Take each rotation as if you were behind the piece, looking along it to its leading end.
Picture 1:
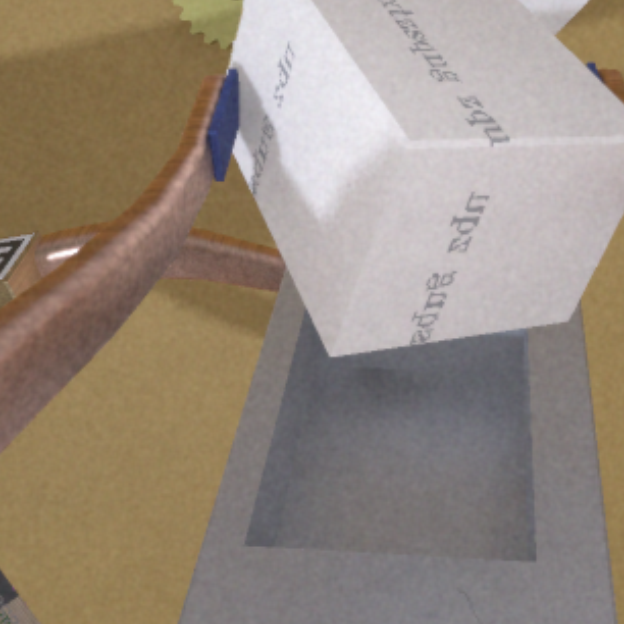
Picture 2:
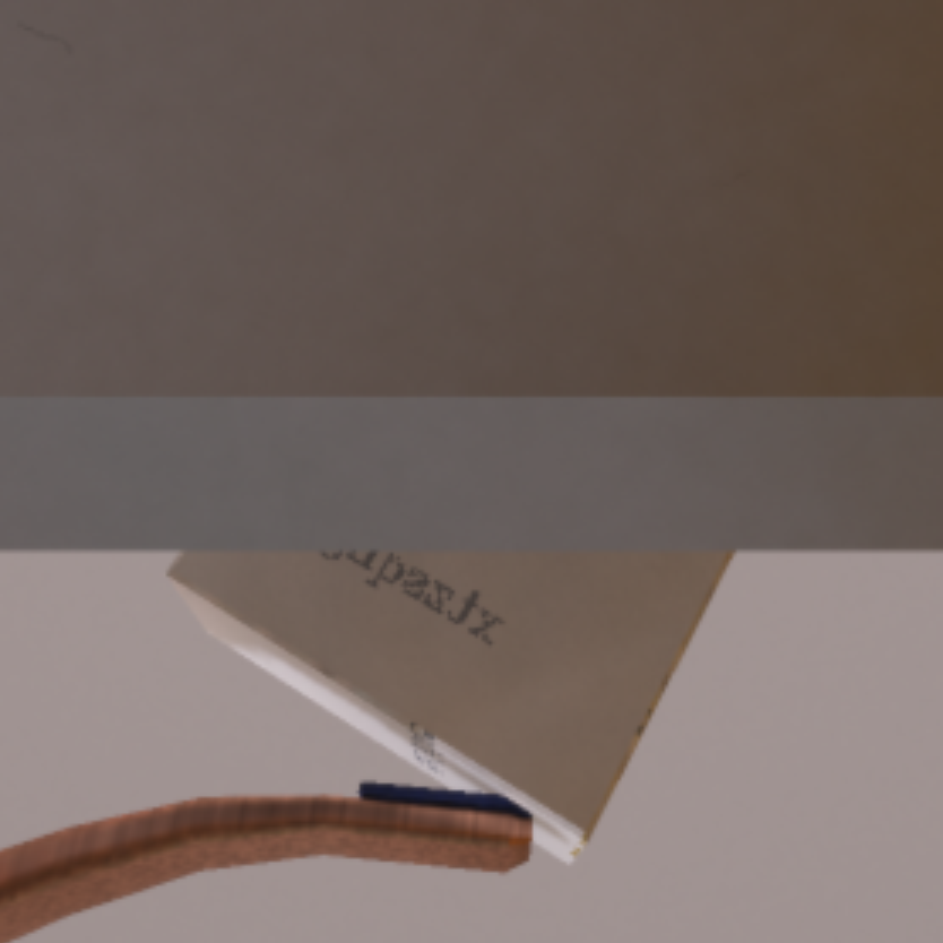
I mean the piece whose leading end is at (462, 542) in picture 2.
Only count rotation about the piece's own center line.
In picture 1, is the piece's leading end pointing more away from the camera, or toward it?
away
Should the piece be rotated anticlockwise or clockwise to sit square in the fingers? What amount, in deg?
clockwise, 26°
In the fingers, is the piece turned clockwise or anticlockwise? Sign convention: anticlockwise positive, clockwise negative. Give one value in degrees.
+26
